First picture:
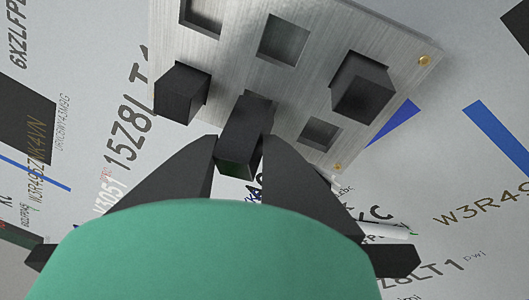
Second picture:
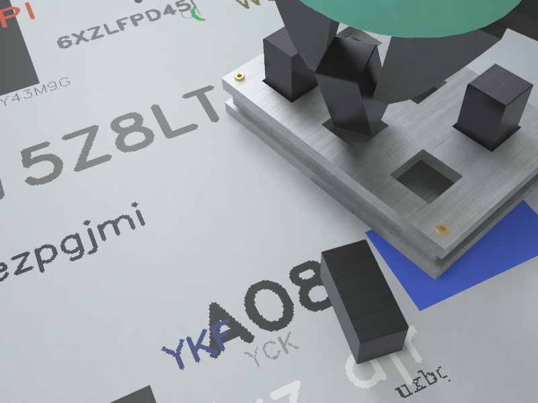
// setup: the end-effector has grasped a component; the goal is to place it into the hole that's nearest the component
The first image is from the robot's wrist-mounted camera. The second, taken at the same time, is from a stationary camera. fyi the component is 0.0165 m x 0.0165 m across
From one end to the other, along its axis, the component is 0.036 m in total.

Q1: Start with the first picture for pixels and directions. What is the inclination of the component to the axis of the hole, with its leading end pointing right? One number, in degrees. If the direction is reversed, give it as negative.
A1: 1
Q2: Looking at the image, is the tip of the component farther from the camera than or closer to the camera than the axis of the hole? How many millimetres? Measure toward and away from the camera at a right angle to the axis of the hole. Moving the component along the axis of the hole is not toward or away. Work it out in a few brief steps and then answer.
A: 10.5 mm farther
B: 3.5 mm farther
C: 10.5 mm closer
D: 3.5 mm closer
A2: The first picture: leading end at [257, 108], hole at [256, 110]
The second picture: leading end at [362, 114], hole at [355, 125]
Let g be the gap along the axis, d the offset away from the first picture's camera, and s the offset to the right in the first picture
s ≈ 0.1 mm
In the first picture it looks -1.0 mm out along the axis: 0.56 g + 0.83 d = -1.0
In the second picture it looks 4.2 mm out along the axis: 0.7 g - 0.55 d - 0.46 s = 4.2
Solving: g = 3.3 mm, d = -3.5 mm
Answer: D
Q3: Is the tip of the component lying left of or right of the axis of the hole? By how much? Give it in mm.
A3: Right, 0.1 mm
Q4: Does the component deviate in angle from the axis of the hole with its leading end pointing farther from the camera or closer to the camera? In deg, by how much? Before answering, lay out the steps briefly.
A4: Leading end at [257, 108]
30 mm back along its center line: [237, 158]
If it were straight, that would be at [243, 146]
The difference has a component of 15.9 px farther from the camera
At about 1.67 px/mm, that's 15.9 / 1.67 = 9.5 mm
Its tail end leans asin(9.5 / 30) = 18° that way, so its leading end points closer to the camera
Answer: Closer, 18°
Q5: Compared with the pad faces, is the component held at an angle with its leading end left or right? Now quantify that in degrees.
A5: Right, 16°
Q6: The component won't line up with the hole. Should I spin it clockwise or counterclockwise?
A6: Spin it 19° clockwise.
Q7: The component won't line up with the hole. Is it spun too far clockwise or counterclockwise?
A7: It's spun 19° too far counterclockwise.
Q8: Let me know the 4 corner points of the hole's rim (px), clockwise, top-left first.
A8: [244, 88], [279, 102], [267, 130], [235, 117]
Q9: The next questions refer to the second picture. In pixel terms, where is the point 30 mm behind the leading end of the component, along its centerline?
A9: [348, 68]
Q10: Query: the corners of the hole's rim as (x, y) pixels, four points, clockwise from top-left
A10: [321, 124], [354, 101], [389, 125], [355, 150]
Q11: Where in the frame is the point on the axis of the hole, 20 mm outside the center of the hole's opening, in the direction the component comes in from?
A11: [358, 86]
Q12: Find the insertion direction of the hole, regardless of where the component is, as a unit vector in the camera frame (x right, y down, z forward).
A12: [0.04, 0.61, 0.79]
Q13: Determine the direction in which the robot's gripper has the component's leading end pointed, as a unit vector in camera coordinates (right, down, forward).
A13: [0.29, 0.42, 0.86]
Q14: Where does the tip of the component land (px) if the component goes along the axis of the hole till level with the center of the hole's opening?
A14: [361, 120]
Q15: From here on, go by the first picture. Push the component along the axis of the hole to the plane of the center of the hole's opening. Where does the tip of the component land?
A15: [259, 105]
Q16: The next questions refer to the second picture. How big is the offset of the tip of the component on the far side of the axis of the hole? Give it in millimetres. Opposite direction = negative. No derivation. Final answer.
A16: 2.6
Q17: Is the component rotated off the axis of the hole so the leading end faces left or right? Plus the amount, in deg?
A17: Right, 12°
